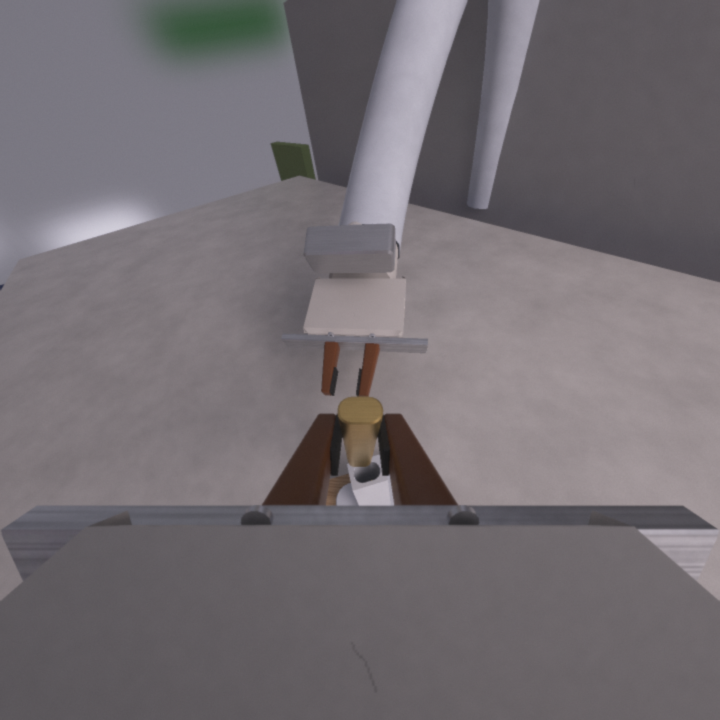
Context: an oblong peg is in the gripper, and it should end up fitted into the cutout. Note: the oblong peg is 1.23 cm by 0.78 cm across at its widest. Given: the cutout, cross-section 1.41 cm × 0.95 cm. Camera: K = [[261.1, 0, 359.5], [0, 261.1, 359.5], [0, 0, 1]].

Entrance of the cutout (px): (366, 471)
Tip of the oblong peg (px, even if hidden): (359, 459)
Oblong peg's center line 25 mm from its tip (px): (359, 448)
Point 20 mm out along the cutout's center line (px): (362, 456)
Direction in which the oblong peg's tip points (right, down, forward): [0.00, 0.50, 0.86]
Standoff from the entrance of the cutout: 7 mm
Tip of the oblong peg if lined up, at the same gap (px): (365, 466)
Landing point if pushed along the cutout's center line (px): (361, 464)
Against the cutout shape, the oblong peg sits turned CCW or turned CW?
CW
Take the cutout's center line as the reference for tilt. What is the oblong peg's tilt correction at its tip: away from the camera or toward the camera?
The tip needs 14° toward the camera.
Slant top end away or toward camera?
away
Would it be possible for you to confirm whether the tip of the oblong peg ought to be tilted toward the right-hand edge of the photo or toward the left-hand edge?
It ought to be tilted toward the right-hand edge.
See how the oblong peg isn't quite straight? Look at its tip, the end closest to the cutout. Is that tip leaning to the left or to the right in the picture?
Left
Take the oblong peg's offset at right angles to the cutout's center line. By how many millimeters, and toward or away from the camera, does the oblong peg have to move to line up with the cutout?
5 mm toward the camera.
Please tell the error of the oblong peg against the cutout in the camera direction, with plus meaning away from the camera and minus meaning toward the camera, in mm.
+5 mm
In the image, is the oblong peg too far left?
Yes
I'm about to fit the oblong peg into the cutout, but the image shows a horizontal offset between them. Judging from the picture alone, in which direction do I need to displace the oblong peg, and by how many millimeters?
Right, 2 mm.
